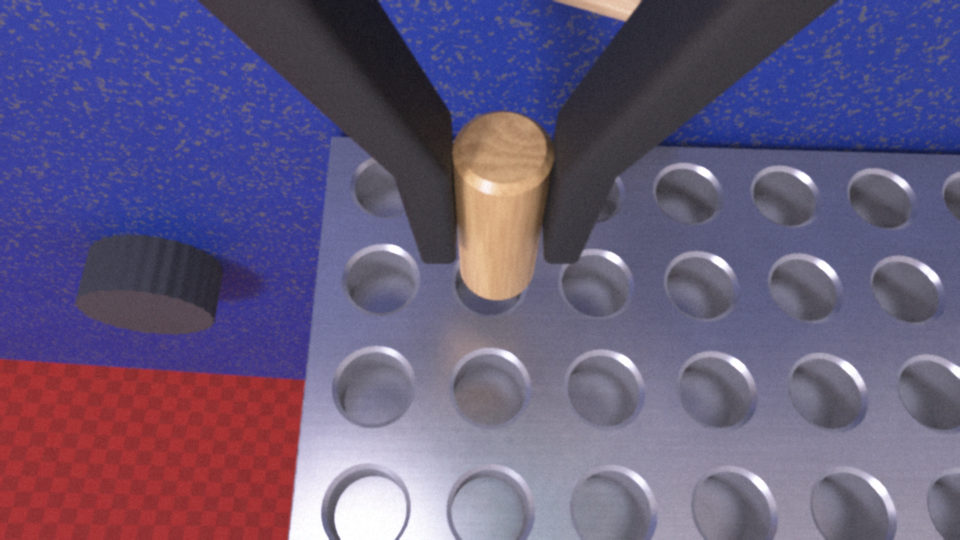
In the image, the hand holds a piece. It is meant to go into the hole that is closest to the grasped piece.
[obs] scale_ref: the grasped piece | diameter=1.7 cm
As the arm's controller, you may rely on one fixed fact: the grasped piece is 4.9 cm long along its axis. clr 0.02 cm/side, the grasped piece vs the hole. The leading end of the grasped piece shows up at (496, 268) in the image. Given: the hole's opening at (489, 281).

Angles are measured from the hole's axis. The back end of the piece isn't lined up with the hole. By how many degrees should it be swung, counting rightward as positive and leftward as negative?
+3°

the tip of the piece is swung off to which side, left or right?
right

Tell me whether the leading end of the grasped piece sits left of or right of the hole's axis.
Right

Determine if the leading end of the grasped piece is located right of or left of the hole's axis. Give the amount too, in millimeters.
Right, 1.2 mm

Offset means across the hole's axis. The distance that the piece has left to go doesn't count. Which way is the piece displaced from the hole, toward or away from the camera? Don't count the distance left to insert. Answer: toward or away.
toward

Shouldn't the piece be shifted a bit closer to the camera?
No

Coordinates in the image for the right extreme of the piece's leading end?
(527, 272)

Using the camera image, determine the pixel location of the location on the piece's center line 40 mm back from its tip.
(502, 174)

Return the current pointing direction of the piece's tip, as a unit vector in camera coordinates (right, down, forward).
[0.00, 0.41, 0.91]

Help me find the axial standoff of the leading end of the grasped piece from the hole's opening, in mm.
16.4 mm

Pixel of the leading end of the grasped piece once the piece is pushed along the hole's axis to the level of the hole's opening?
(492, 294)

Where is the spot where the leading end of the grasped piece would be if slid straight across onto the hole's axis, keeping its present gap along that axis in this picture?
(493, 253)
